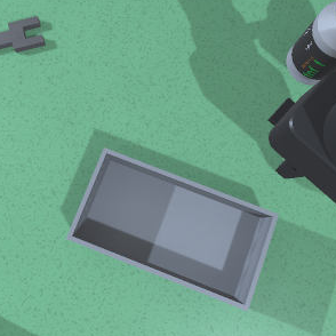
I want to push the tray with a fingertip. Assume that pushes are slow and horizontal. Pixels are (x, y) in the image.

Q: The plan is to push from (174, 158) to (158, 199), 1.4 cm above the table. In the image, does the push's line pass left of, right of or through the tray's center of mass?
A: Left of it

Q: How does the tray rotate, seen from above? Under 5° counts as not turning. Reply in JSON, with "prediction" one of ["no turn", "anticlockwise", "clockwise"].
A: {"prediction": "anticlockwise"}
